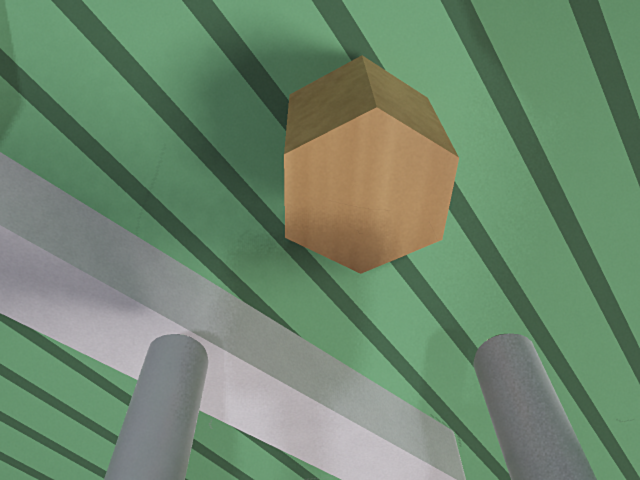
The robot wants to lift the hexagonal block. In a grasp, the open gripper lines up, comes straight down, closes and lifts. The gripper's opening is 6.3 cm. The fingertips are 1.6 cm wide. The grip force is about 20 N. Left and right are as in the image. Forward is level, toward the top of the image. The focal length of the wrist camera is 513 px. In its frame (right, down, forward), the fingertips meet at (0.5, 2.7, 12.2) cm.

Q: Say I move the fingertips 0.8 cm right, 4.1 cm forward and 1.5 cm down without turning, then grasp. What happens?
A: It's held firmly, and lifts cleanly.

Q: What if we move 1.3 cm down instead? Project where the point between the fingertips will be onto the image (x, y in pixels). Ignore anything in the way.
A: (339, 314)
